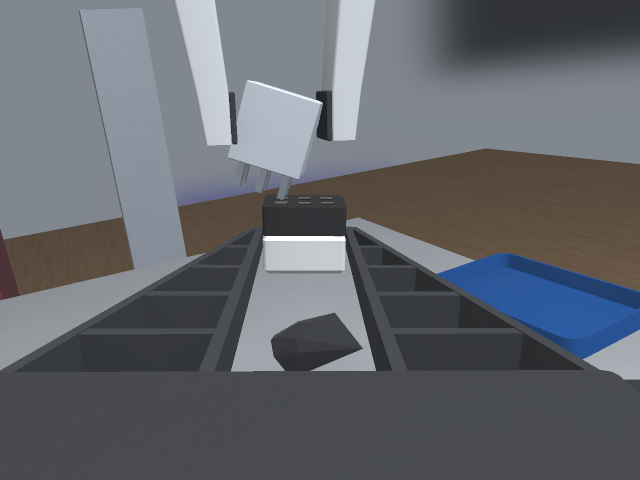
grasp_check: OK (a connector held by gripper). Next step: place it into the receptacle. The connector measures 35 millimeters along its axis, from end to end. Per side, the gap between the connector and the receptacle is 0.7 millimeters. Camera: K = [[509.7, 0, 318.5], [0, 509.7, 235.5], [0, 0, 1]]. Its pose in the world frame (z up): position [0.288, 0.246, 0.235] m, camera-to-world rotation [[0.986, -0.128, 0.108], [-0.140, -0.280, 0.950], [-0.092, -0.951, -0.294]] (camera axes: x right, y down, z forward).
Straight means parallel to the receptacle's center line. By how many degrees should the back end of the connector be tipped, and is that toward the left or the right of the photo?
16.0°, toward the left.
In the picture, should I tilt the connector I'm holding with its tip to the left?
No
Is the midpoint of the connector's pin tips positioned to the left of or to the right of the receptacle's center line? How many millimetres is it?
15.3 mm left
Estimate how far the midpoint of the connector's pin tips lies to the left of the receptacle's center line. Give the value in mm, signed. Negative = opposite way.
15.3
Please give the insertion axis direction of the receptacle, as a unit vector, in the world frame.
[-0.10, 0.00, -0.99]
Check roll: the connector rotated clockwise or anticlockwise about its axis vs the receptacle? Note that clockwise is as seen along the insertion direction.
Clockwise
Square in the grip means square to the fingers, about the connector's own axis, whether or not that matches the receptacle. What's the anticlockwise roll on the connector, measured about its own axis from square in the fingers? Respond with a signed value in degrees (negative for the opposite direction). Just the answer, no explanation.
-18.6
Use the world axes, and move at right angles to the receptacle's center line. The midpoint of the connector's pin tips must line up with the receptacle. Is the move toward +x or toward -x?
+x
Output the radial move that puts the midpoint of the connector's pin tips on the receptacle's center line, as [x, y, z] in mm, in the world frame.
[14.8, -7.0, -1.5]
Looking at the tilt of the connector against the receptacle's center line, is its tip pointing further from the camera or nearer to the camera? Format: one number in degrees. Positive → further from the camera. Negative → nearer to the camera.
1.4
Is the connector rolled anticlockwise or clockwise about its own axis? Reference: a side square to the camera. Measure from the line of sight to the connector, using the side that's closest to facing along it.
Clockwise
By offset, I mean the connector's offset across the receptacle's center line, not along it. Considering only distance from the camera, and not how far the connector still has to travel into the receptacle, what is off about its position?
It is too far from the camera
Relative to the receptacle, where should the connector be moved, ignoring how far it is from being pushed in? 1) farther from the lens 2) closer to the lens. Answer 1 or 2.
2
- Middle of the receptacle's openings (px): (304, 200)
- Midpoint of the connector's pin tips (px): (260, 189)
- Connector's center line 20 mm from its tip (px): (275, 135)
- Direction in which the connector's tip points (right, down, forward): [-0.29, 0.92, 0.27]
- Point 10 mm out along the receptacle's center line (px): (304, 172)
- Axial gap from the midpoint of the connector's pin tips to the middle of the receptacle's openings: 2.8 mm
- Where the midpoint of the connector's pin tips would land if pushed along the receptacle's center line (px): (261, 197)
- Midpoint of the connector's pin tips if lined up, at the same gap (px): (304, 192)
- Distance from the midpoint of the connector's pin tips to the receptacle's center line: 16.4 mm
